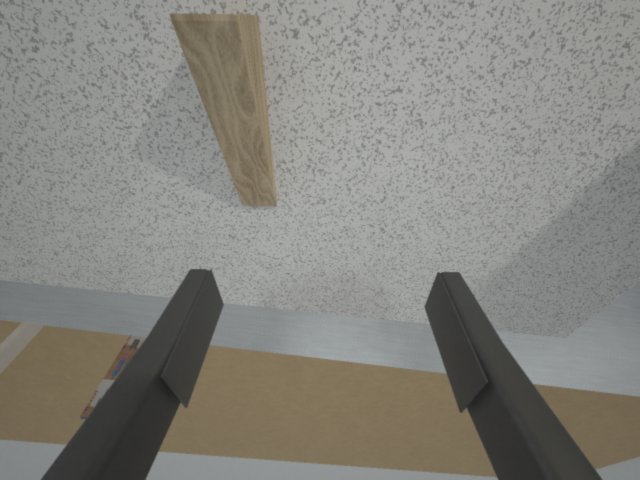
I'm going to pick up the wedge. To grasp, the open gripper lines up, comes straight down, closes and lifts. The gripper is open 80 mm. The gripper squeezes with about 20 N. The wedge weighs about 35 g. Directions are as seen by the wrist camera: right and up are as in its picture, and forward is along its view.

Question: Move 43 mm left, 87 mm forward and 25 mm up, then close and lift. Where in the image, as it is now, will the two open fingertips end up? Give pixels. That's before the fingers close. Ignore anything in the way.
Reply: (202, 230) and (317, 231)

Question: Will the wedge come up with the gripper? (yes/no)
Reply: no
